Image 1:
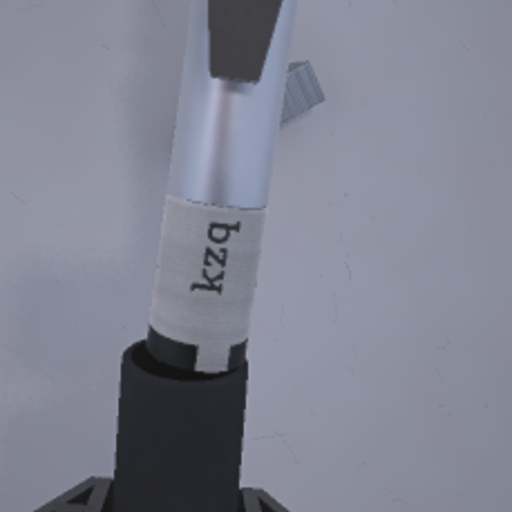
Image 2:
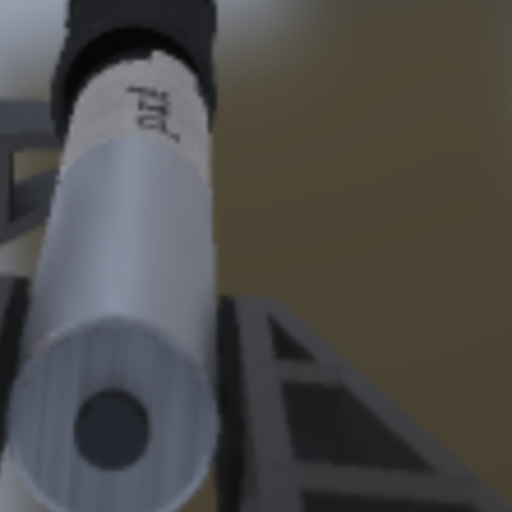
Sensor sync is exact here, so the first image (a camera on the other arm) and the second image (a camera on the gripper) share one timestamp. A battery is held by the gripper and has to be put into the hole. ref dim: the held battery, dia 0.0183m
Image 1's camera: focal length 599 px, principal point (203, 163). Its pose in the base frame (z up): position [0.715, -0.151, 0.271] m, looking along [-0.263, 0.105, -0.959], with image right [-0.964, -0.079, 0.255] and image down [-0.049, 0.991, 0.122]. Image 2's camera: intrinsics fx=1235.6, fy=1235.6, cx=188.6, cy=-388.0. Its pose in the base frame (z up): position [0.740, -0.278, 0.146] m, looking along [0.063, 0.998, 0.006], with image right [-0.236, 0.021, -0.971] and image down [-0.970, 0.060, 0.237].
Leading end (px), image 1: (195, 351)
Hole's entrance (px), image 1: (185, 357)
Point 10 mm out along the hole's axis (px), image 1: (189, 303)
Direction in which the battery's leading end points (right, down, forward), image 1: [-0.14, 0.99, 0.08]
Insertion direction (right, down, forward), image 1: [-0.07, 0.99, 0.07]
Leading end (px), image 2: (141, 114)
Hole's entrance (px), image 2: (133, 99)
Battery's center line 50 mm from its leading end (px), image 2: (121, 323)
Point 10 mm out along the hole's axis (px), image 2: (130, 124)
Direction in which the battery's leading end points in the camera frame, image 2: [0.00, 0.00, 1.00]
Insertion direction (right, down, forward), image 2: [-0.01, 0.07, 1.00]
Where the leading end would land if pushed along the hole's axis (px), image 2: (141, 112)
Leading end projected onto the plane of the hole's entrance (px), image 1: (195, 355)

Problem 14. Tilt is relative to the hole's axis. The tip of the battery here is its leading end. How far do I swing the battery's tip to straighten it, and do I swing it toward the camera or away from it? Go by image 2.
4°, away from the camera

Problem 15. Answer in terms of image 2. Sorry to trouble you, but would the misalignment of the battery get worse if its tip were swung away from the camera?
No

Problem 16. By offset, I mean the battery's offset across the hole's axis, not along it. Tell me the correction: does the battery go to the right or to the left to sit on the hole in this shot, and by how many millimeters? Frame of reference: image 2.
To the left, 1.3 millimeters

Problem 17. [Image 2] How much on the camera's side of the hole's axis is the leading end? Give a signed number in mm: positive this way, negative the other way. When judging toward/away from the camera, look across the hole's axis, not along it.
-1.7

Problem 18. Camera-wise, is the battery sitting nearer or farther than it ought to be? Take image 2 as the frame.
farther
